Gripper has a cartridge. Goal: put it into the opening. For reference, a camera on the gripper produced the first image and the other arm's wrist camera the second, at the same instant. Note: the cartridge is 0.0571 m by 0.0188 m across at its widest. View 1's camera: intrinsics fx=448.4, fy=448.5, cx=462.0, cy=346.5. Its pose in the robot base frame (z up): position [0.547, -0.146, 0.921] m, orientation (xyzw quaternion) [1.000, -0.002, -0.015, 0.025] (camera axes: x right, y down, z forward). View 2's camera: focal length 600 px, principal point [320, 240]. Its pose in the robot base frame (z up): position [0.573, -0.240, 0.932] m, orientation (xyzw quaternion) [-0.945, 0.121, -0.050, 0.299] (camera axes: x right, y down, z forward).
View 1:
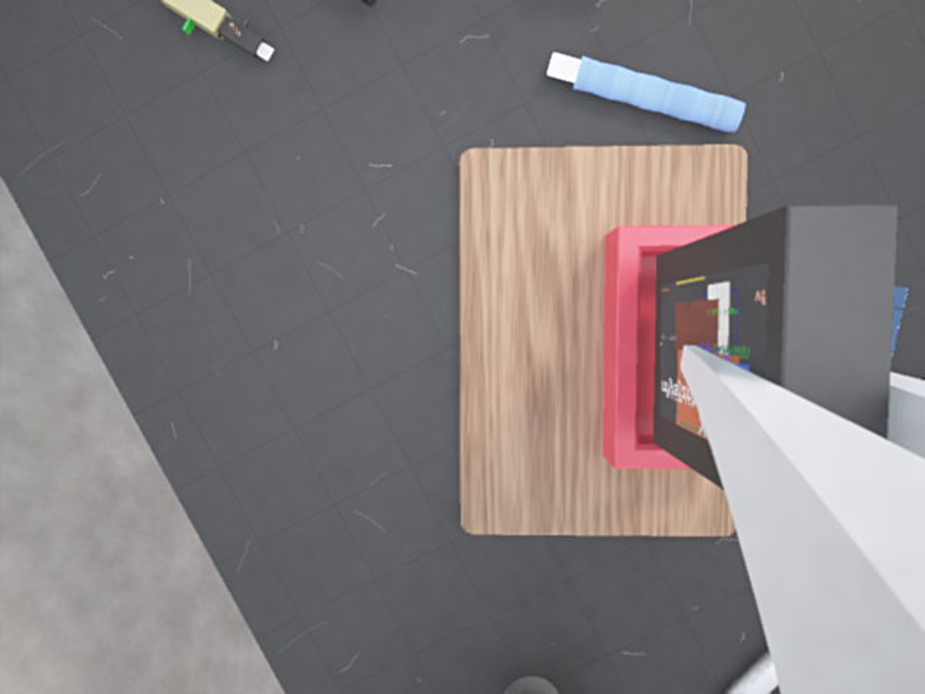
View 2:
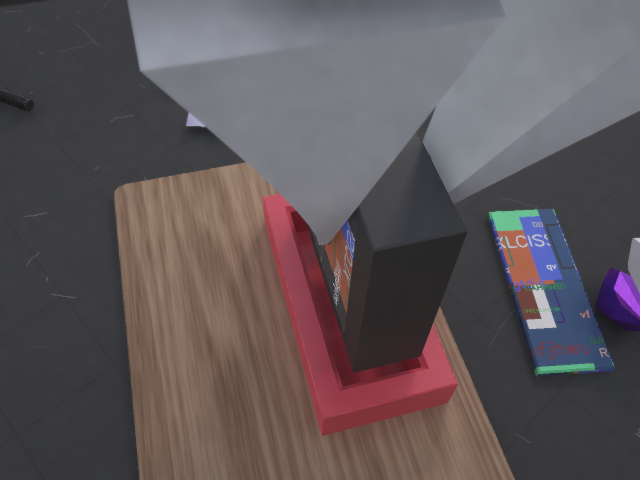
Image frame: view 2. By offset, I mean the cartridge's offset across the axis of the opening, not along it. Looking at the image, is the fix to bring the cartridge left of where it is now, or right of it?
The fix is to bring it left.
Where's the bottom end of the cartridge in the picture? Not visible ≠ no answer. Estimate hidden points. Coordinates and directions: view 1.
[685, 350]
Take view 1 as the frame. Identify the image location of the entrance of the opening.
[677, 348]
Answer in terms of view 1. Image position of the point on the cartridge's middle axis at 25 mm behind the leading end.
[732, 355]
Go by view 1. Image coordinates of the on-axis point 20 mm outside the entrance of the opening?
[711, 353]
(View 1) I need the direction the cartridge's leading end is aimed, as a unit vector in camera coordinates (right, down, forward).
[0.03, -0.05, 1.00]
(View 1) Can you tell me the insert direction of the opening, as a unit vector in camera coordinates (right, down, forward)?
[0.03, -0.05, 1.00]
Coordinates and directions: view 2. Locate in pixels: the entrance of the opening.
[350, 280]
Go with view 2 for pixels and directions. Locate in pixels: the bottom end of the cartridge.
[355, 276]
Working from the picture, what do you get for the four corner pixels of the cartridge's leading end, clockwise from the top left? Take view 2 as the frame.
[302, 209], [357, 198], [418, 356], [354, 371]
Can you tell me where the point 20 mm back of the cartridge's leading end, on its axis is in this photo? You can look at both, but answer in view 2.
[361, 236]
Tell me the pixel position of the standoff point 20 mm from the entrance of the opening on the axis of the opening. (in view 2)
[355, 241]
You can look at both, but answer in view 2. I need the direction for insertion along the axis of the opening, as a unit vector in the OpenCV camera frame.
[-0.02, 0.58, 0.82]
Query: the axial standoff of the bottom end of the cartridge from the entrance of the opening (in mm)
2.0
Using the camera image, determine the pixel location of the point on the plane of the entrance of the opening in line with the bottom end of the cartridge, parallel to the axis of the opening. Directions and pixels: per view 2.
[355, 280]
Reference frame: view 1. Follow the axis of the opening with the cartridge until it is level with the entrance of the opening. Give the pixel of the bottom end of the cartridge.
[682, 349]
